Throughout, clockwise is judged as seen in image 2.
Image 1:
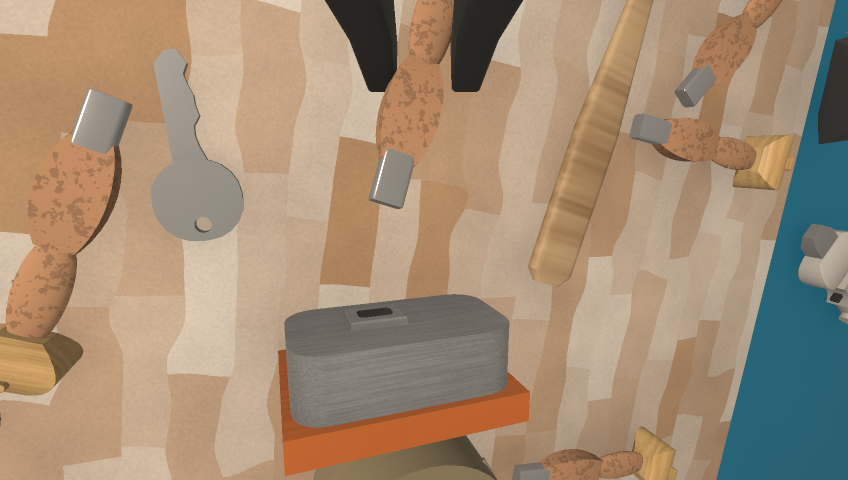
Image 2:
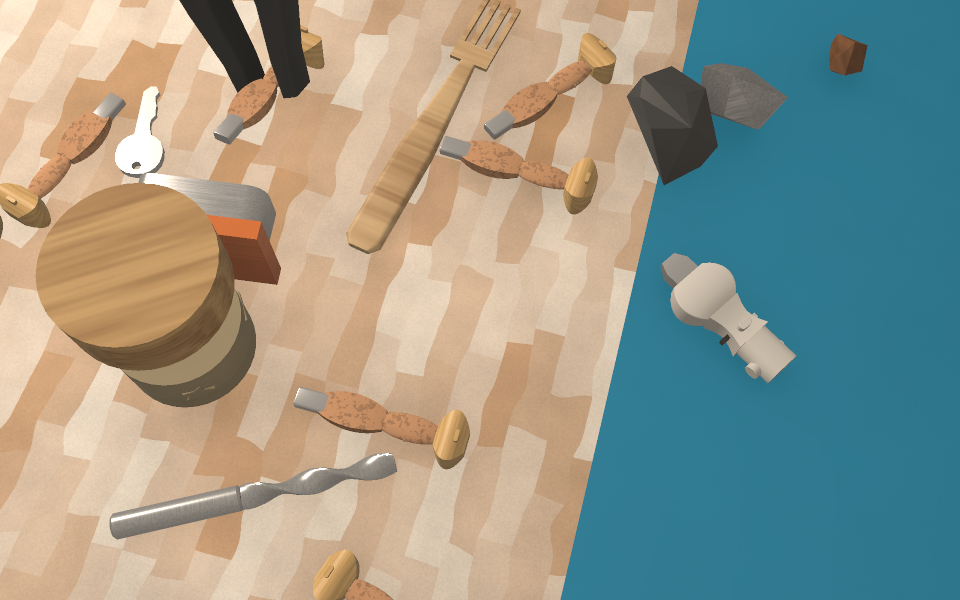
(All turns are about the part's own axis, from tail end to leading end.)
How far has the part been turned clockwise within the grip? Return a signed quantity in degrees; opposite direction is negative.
+20
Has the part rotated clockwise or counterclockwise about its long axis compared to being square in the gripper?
Clockwise
